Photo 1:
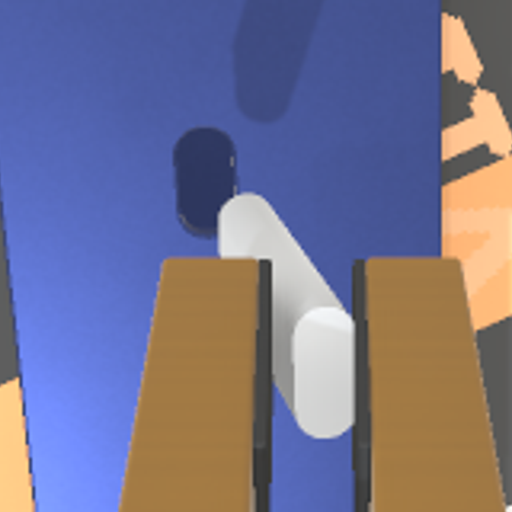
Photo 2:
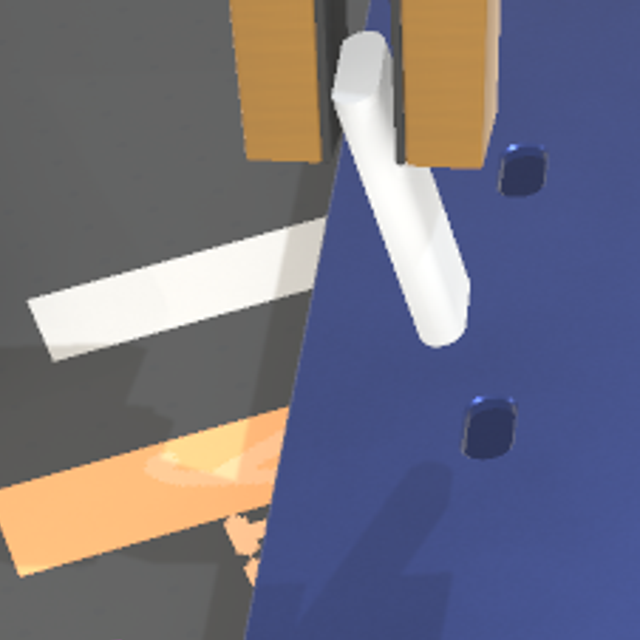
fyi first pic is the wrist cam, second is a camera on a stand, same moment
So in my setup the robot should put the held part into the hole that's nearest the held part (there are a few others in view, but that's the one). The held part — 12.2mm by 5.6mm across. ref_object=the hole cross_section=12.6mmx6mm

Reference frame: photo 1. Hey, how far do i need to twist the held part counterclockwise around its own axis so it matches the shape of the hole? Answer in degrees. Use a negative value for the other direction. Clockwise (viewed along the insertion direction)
2

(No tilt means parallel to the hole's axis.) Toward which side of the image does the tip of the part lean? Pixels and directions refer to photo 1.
Left

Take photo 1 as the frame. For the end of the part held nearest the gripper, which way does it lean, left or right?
right

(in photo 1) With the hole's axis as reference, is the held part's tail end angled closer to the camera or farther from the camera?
closer

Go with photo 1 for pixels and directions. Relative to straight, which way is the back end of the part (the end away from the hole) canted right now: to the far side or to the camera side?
Camera side

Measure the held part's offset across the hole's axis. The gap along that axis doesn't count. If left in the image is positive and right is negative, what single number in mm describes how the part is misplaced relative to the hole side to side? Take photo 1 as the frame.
-3.2 mm

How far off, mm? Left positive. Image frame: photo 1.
-3.2 mm
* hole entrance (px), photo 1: (206, 183)
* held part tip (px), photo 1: (247, 251)
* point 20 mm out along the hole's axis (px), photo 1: (217, 265)
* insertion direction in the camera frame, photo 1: [-0.09, -0.49, 0.86]
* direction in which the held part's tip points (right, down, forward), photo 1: [-0.21, -0.35, 0.91]
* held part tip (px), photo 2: (445, 310)
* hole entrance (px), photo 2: (488, 426)
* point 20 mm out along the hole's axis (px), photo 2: (468, 286)
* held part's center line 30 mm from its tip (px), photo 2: (373, 110)
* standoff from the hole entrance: 16.7 mm
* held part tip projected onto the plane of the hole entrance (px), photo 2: (462, 426)
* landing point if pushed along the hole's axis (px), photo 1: (236, 183)

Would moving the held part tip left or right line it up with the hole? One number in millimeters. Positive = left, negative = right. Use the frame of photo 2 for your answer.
-3.1

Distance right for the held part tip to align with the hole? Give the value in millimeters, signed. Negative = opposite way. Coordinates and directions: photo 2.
3.1
